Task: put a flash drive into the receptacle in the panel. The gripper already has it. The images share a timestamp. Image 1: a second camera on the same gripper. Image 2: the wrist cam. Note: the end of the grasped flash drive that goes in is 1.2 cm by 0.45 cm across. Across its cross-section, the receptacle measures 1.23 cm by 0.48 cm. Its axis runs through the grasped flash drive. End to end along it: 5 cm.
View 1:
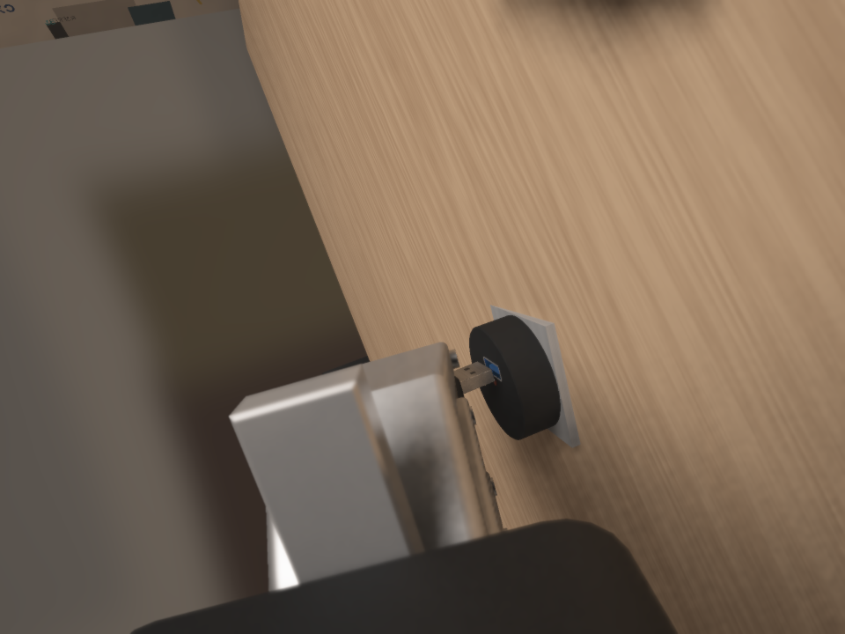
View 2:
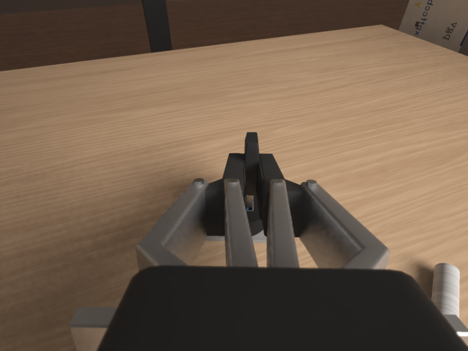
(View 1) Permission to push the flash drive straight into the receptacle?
Yes. It's lined up and straight, so guide it straight in.
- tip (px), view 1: x=486, y=370
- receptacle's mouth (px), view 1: x=492, y=368
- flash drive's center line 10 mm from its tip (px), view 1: x=460, y=381
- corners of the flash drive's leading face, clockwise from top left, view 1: x=477, y=361, x=492, y=369, x=495, y=381, x=481, y=372
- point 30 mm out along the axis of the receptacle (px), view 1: x=411, y=399
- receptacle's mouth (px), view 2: x=248, y=203
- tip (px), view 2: x=249, y=201
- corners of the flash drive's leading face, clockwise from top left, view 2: x=245, y=194, x=252, y=195, x=252, y=207, x=245, y=207
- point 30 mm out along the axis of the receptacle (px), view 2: x=251, y=167
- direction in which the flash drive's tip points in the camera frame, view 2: [0.00, 0.76, 0.64]
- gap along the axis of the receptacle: 2.3 mm
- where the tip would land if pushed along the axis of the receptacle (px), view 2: x=248, y=203
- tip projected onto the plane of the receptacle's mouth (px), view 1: x=492, y=368
